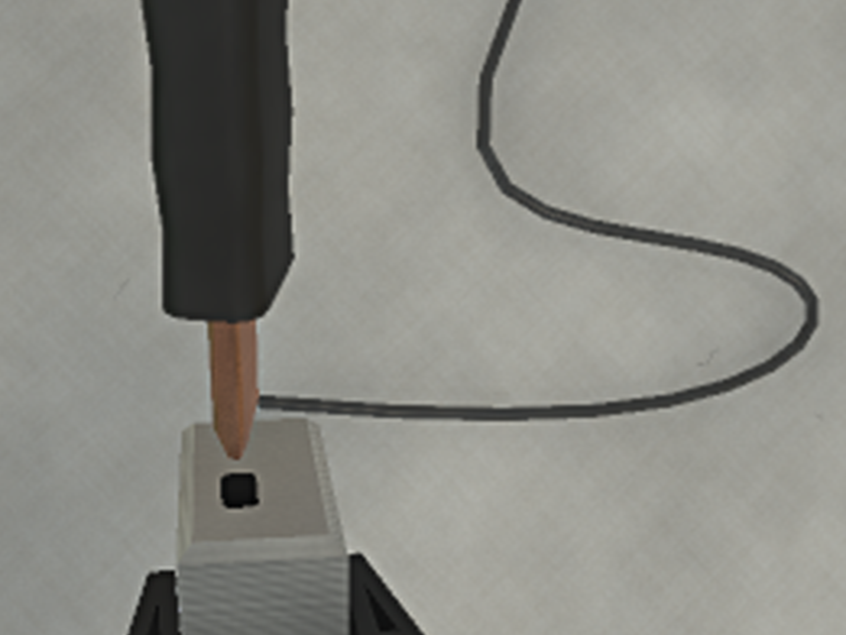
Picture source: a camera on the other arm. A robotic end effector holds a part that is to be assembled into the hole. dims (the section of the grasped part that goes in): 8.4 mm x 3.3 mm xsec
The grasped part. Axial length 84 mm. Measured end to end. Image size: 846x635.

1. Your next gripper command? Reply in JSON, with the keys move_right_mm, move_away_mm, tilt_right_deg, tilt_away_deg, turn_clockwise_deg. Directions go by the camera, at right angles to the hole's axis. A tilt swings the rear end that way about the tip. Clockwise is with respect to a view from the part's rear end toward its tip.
{"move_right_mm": -0.1, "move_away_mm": 1.6, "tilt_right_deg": 0, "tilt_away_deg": 8, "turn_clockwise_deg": -15}

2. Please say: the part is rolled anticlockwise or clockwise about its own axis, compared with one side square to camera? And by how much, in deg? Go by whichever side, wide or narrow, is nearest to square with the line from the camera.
Clockwise, 14°

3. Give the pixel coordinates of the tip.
x=237, y=449

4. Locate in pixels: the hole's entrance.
x=239, y=490

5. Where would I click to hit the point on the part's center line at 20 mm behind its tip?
x=230, y=271

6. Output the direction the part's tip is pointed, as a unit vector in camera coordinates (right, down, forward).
[0.01, 0.83, 0.56]

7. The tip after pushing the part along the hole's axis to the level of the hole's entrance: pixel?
x=240, y=496

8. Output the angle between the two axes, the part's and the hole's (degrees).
8°
